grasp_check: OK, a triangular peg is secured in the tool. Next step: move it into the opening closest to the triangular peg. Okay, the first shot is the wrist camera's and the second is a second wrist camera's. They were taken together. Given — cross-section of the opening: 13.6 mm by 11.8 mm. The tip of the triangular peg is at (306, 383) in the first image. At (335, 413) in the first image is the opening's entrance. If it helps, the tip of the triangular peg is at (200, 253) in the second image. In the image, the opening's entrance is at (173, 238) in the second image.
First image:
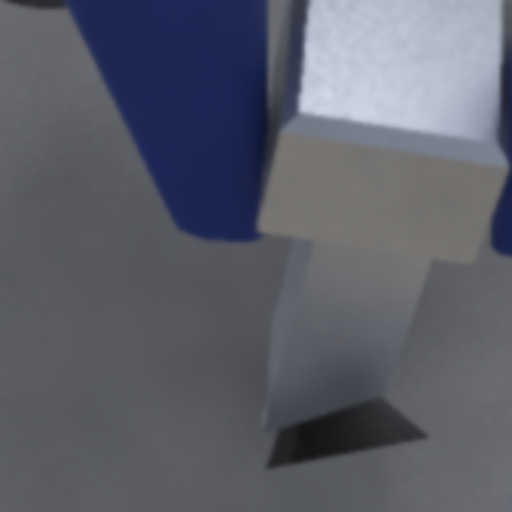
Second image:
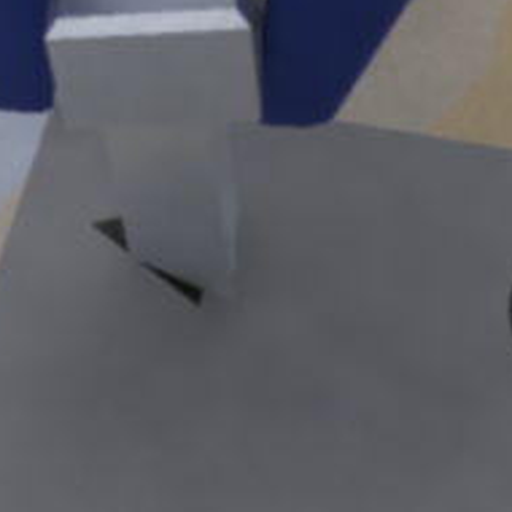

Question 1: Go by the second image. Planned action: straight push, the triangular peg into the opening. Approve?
Not yet. Tilt the triangular peg's top 5.5° right, pivoting on its lower end. Twist it 10.9° clockwise, as seen from its top. Shift the triangular peg 2.4 mm left and 2.2 mm away from the camera. Then slide it straight in.
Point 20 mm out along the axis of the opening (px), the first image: (357, 257)
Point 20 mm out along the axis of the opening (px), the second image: (170, 95)
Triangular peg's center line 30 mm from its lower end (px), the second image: (162, 25)
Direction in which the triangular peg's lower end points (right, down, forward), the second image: [0.16, 0.53, 0.83]
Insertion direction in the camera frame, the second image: [0.06, 0.53, 0.85]
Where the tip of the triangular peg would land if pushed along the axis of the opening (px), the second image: (200, 258)
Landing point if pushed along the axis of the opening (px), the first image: (305, 389)
